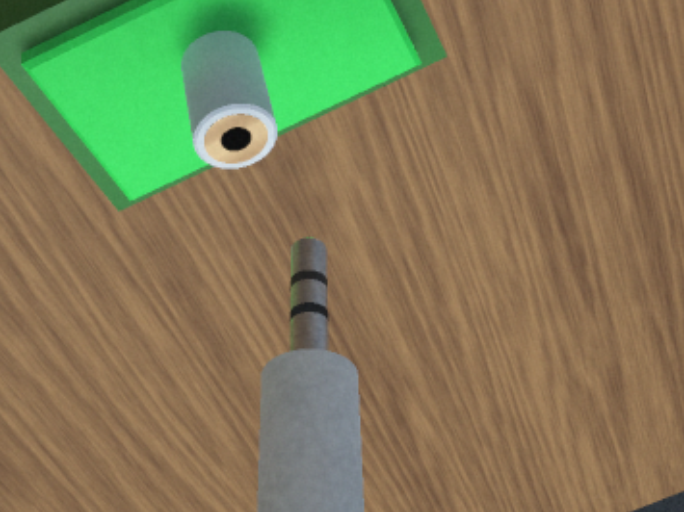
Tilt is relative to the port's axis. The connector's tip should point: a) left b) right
a

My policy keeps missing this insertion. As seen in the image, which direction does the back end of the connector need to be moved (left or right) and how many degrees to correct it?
Right, 12 degrees

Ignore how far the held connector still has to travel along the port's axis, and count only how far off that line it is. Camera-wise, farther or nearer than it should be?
Nearer

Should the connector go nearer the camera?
No

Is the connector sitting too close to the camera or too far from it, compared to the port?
Too close

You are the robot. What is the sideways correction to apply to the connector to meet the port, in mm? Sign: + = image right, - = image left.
-5.0 mm

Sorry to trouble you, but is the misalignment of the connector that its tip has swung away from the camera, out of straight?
No
